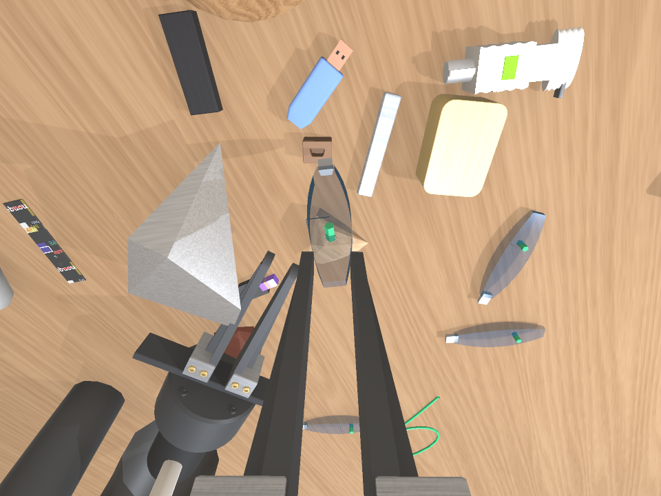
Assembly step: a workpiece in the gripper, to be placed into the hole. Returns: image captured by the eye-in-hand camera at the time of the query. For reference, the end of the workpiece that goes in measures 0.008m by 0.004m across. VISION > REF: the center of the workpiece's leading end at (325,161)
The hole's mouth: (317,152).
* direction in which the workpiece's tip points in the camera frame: [-0.06, -0.77, 0.64]
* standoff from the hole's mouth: 1.09 cm
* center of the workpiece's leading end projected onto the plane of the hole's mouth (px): (325,155)
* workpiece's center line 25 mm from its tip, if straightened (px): (324,176)
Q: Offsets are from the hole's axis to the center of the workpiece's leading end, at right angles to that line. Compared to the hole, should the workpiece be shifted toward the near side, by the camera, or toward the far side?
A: Toward the near side, 1.1 mm.
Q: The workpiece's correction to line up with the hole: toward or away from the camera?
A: Toward
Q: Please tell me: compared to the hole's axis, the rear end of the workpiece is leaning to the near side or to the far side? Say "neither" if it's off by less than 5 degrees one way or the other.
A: far side
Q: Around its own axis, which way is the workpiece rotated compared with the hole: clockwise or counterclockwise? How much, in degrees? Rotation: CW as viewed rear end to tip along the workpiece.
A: 6 degrees counterclockwise
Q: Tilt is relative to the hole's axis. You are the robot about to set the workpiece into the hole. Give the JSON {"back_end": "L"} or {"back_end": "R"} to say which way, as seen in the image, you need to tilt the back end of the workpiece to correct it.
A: {"back_end": "L"}
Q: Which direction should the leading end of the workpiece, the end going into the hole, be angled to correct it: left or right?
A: right
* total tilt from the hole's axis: 19 degrees
